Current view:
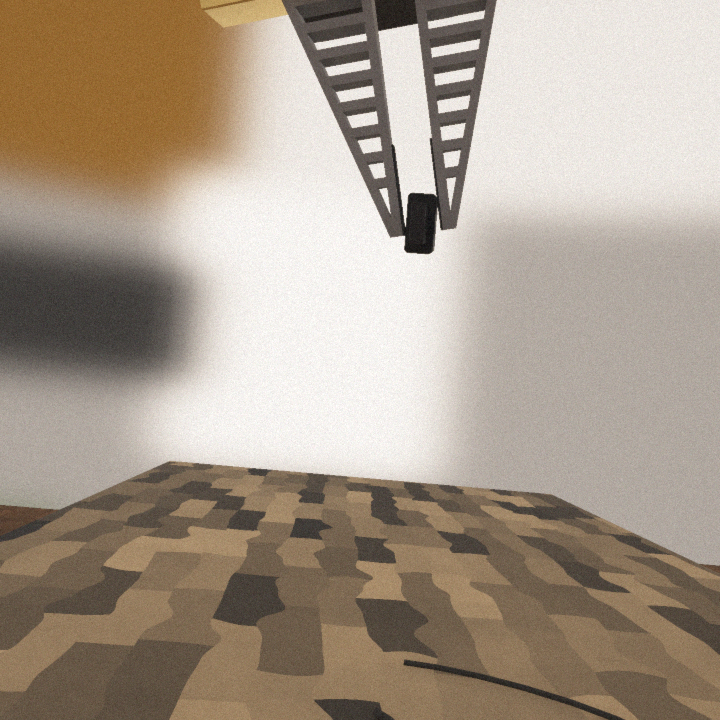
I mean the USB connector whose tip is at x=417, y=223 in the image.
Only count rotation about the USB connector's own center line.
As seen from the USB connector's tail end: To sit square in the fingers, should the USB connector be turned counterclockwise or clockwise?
Clockwise
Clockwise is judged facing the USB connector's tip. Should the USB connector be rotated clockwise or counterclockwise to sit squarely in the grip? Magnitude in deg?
Counterclockwise, 12 degrees
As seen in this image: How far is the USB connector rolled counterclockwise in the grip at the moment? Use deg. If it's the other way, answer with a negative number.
-12
